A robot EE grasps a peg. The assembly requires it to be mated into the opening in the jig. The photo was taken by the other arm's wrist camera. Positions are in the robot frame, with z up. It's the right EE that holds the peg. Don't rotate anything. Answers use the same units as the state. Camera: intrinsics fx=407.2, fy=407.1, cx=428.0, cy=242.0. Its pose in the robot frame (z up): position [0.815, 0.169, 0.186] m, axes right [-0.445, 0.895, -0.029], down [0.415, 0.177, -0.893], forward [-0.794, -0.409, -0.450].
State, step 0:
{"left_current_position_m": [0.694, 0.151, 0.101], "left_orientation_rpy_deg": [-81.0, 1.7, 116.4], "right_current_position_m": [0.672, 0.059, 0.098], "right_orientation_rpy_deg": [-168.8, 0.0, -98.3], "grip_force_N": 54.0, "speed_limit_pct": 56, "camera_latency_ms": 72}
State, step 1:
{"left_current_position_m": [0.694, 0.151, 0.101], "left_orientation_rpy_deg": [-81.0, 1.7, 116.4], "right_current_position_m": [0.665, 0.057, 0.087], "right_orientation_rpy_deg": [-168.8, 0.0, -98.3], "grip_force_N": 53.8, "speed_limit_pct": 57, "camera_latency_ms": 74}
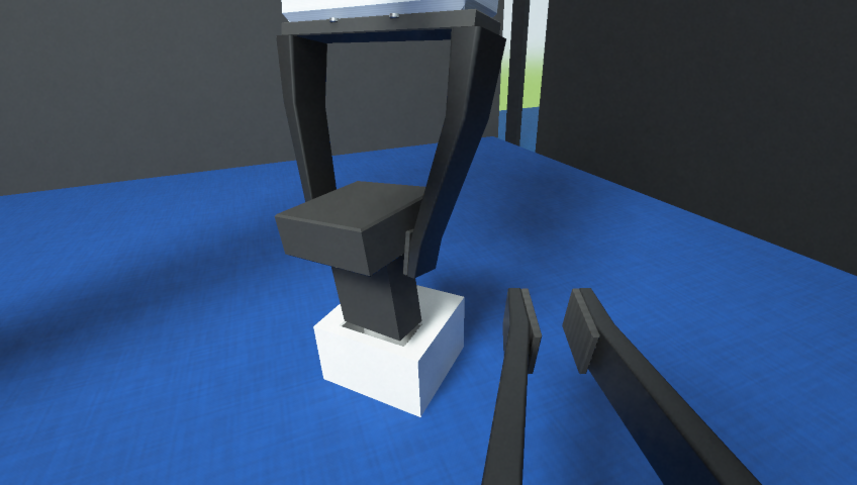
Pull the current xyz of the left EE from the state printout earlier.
[0.694, 0.151, 0.101]
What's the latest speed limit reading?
57%
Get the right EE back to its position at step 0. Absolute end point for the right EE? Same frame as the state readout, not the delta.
[0.672, 0.059, 0.098]
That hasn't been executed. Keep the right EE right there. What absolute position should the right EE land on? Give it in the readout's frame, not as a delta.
[0.665, 0.057, 0.087]
